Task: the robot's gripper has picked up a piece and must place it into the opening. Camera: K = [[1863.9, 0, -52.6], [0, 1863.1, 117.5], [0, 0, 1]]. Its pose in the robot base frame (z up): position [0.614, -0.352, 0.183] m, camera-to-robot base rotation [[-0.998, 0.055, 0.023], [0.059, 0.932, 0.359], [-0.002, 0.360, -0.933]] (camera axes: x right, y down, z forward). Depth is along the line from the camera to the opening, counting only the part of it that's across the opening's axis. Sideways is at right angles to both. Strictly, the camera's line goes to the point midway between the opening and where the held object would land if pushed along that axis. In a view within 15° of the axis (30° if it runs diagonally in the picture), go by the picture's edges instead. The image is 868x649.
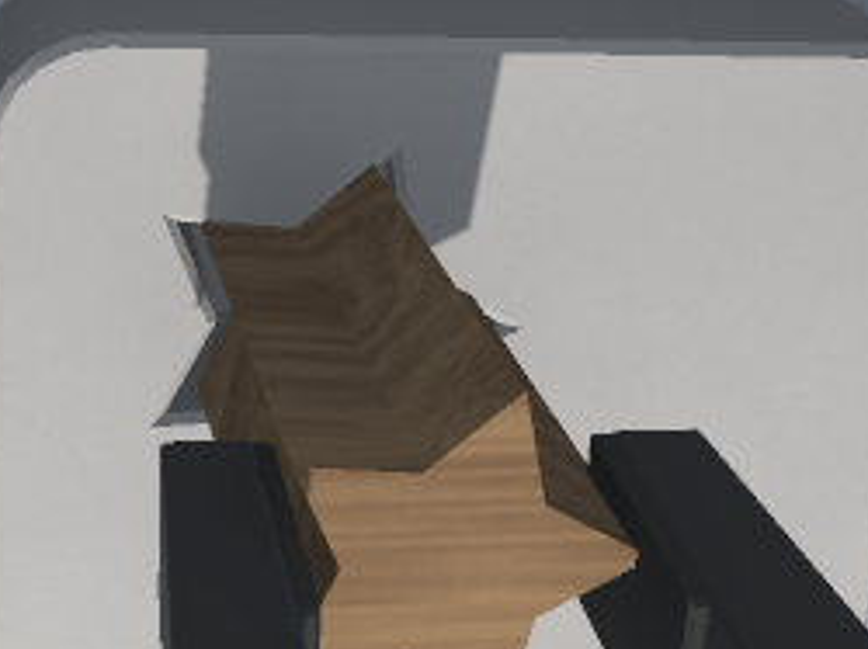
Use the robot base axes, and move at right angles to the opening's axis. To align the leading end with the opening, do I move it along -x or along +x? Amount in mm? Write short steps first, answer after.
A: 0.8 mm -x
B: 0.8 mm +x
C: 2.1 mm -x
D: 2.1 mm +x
Move right ≈ -0.9 mm, along [-0.94, -0.34, 0.00]
Move to the far side ≈ 4.9 mm, along [-0.34, 0.94, 0.00]
x: -0.9 × -0.94 + 4.9 × -0.34 = -0.8 mm
Answer: A

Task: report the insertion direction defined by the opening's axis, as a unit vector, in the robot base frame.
[0.00, 0.00, -1.00]

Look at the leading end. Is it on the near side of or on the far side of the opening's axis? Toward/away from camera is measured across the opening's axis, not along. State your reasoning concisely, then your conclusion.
Leading end at (320, 300), opening at (319, 325)
Gap along the axis ≈ 4.3 mm
Pushed straight in, it lands at (312, 279)
Its miss has a component of 45.8 px to the near side
Scale that way ≈ 9.36 px/mm
Offset = 45.8 / 9.36 = 4.9 mm
Answer: near side

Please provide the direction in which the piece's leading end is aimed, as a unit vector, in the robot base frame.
[0.02, 0.04, -1.00]

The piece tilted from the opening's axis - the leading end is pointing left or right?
left

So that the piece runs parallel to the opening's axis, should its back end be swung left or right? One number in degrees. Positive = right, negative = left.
-2

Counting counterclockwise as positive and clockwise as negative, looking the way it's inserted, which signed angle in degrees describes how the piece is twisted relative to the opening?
3°

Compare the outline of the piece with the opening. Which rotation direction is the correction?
Clockwise

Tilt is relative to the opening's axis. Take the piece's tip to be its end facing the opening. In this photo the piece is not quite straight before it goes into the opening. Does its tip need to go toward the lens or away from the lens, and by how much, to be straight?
Toward the lens, 2°

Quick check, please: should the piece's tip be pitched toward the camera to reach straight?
Yes
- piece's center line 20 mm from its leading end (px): (370, 401)
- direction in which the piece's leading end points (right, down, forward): [-0.02, -0.32, 0.95]
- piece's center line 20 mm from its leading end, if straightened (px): (365, 409)
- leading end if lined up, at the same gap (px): (328, 347)
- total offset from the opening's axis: 5.0 mm
